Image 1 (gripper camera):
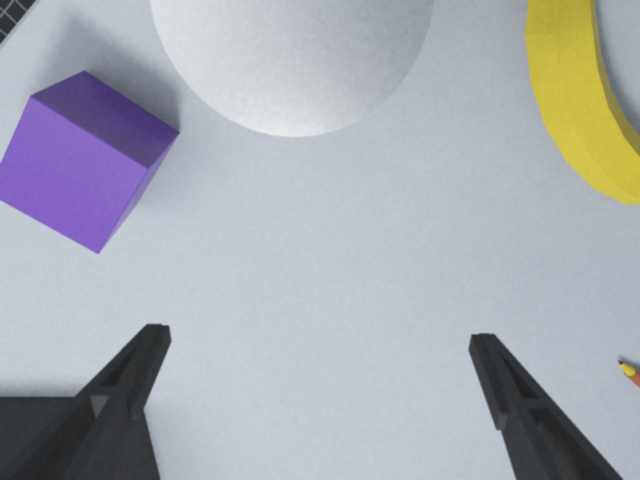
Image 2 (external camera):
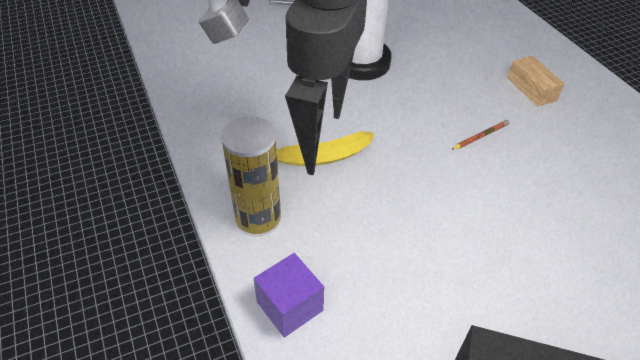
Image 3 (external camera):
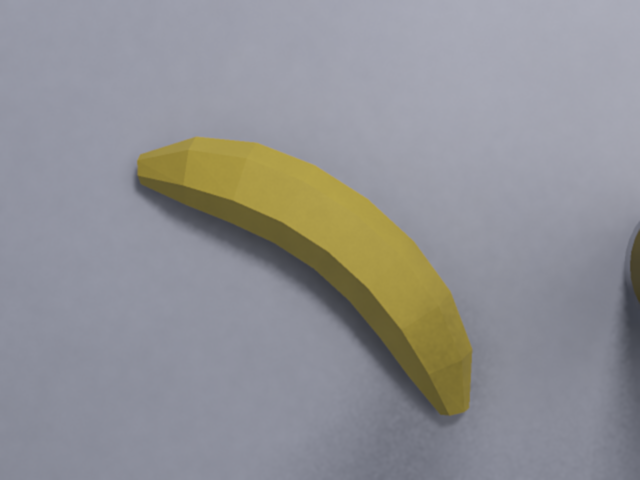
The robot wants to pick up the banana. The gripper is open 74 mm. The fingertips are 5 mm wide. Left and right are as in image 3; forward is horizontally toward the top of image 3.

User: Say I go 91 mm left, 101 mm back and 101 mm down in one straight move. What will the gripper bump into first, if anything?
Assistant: Nothing
